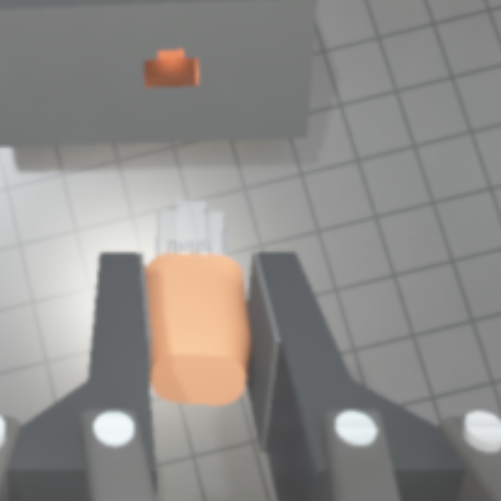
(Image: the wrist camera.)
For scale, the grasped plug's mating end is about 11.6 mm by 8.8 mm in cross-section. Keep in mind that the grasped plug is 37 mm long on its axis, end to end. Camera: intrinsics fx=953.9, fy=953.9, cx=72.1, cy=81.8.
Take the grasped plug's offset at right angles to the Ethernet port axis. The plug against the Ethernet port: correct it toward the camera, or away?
toward the camera
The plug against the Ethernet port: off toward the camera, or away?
away
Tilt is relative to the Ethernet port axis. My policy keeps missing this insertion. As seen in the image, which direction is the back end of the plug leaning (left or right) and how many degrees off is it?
Left, 2 degrees
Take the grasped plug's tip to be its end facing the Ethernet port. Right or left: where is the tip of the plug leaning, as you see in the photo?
right
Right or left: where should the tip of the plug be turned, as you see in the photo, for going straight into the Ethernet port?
left
